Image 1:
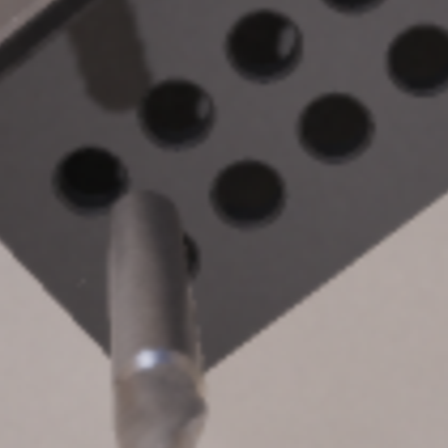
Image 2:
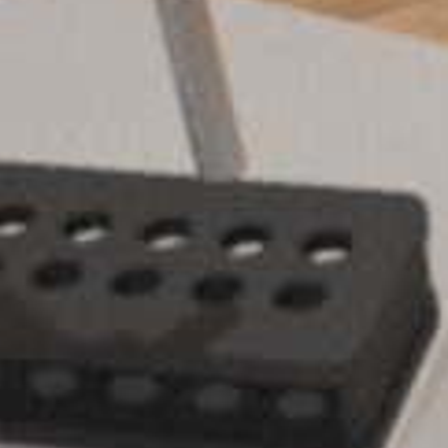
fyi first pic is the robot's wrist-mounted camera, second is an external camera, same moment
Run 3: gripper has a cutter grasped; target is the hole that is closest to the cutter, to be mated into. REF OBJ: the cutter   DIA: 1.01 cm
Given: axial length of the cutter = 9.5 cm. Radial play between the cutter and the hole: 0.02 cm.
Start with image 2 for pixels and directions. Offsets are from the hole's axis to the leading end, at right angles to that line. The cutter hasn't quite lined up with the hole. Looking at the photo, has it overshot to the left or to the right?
It has overshot to the right.

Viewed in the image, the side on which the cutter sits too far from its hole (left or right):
Right

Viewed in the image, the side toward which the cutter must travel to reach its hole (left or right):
Left

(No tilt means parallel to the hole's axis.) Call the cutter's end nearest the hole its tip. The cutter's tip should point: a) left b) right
a

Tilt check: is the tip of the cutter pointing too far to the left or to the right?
right

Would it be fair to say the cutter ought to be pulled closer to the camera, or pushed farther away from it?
pushed

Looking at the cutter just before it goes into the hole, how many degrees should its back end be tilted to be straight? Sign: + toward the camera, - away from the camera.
+4°
